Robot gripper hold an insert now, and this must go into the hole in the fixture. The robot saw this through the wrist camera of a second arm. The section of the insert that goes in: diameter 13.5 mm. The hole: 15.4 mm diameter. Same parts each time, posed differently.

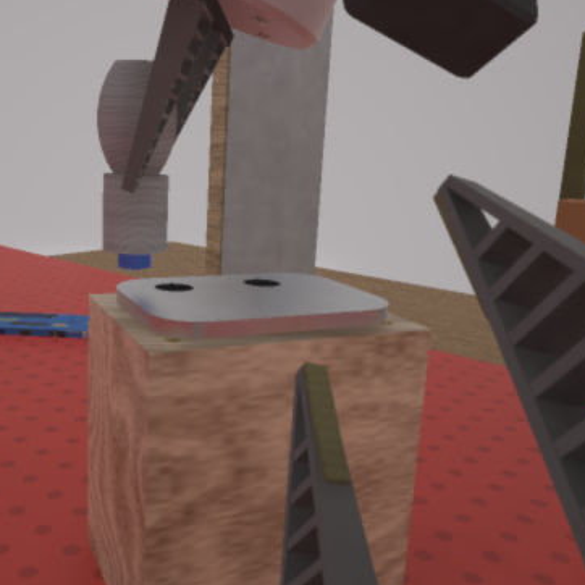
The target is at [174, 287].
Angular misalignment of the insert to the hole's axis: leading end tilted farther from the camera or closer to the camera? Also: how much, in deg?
0°
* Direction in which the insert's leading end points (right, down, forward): [-0.03, 0.98, 0.20]

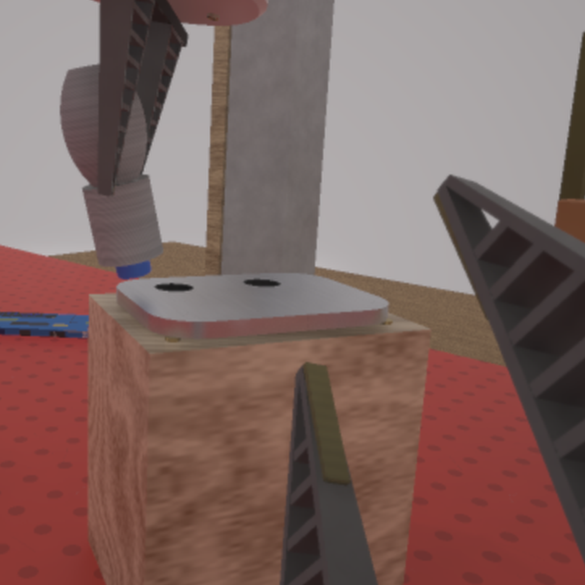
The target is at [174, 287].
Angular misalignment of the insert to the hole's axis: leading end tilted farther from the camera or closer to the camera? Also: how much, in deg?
Farther, 4°
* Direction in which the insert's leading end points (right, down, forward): [0.17, 0.95, 0.28]

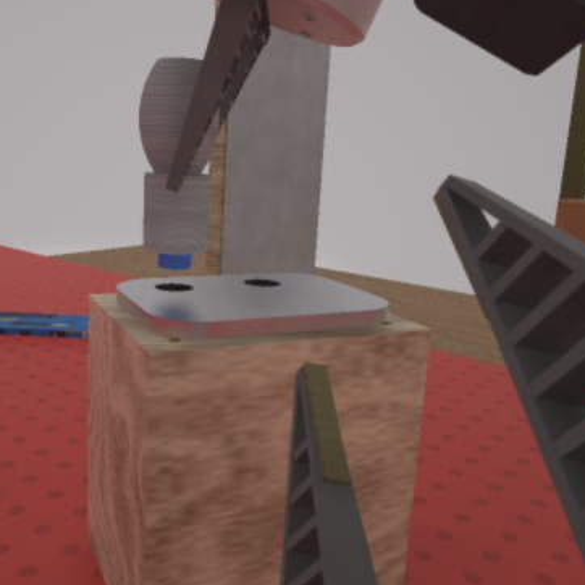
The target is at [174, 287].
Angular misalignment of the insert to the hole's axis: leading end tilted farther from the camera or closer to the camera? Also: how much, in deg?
0°
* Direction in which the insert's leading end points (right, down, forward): [-0.03, 0.98, 0.20]

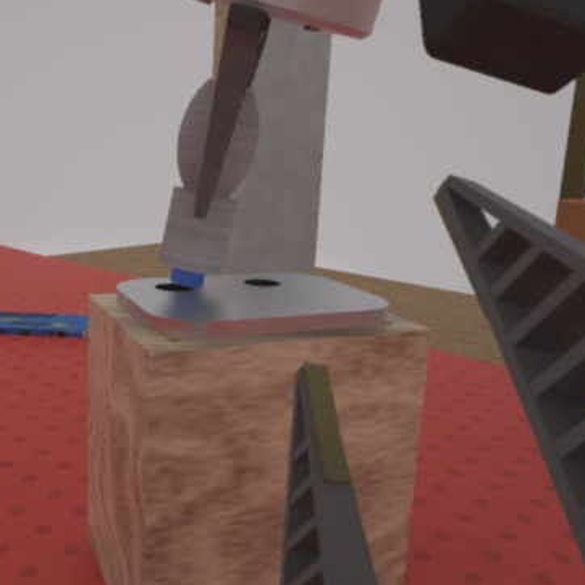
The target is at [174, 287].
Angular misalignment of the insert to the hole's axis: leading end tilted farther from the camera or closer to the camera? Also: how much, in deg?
Closer, 2°
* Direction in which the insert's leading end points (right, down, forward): [-0.22, 0.96, 0.16]

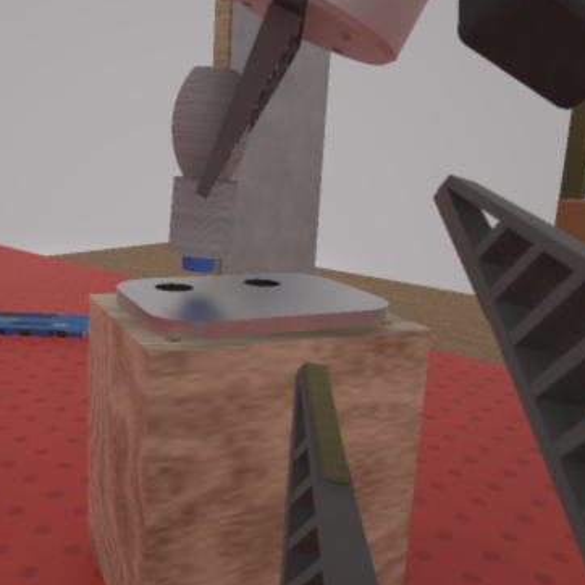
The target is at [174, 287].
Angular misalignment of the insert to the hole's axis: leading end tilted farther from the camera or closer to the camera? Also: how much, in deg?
0°
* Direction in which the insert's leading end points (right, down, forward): [-0.09, 0.97, 0.21]

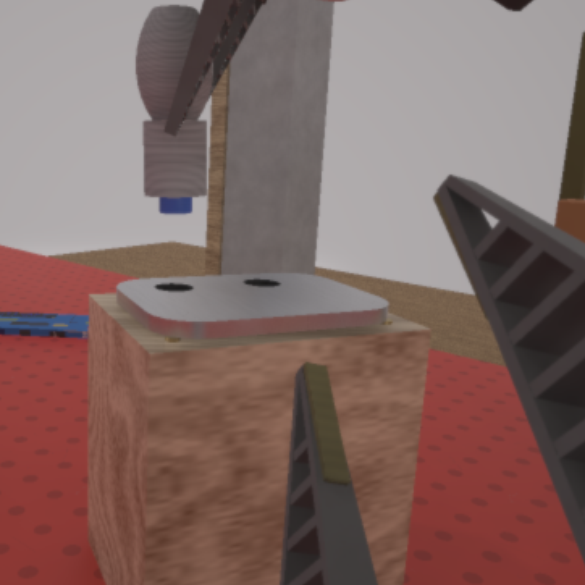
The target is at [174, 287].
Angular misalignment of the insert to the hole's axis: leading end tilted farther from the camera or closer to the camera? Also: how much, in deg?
0°
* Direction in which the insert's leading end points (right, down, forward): [0.00, 0.98, 0.19]

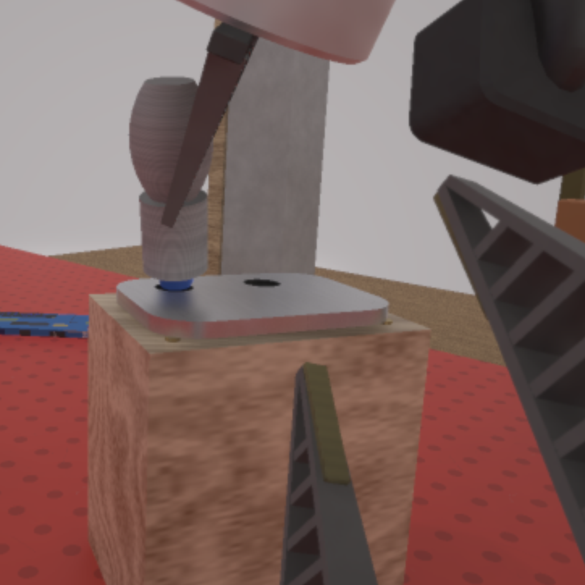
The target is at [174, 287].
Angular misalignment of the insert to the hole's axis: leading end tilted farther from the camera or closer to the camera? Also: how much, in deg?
Farther, 14°
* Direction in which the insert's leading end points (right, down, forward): [0.02, 0.90, 0.44]

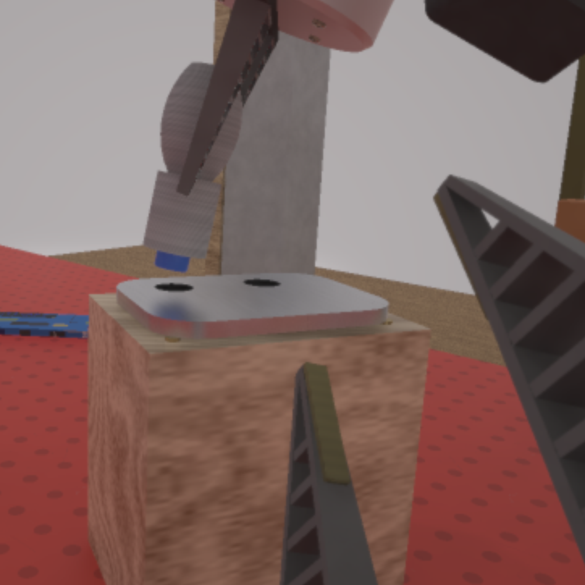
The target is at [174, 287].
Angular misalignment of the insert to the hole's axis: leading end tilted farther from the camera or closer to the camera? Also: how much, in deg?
Closer, 3°
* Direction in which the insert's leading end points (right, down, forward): [-0.21, 0.97, 0.14]
